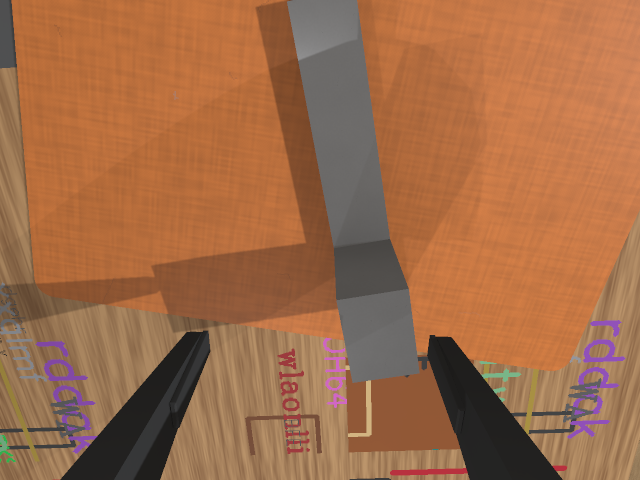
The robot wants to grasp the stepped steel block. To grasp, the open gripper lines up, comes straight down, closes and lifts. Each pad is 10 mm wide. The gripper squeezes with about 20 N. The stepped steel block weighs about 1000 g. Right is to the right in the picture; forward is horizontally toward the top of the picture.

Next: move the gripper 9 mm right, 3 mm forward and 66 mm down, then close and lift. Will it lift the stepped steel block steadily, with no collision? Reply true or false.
true

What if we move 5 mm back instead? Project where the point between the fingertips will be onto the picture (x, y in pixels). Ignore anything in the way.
[318, 354]

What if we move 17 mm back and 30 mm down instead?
[319, 335]
